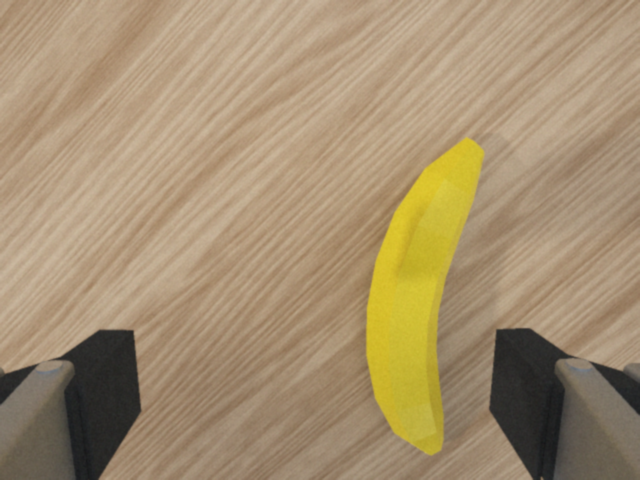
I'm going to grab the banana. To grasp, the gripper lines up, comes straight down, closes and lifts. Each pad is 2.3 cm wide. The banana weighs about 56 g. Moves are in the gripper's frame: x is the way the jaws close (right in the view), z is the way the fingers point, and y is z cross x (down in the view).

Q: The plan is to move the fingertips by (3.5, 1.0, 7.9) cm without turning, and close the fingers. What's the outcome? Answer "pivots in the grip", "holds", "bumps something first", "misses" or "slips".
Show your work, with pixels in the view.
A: Open fingertips: (293, 300) and (504, 299)
Their height above the table: 0.4 cm
Way in: clear.
The fingers overlap it by 2.1 cm from their tips.
Width at the pads: 3.0 cm
Once gripped, the pads press on it head-on.
Weight: about 56 g
Center of mass: (415, 311), 0.5 cm horizontally from the middle of where it's gripped
The pads can hold that.
Answer: holds

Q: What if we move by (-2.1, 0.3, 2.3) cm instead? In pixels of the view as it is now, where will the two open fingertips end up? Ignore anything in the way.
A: (99, 340) and (395, 339)
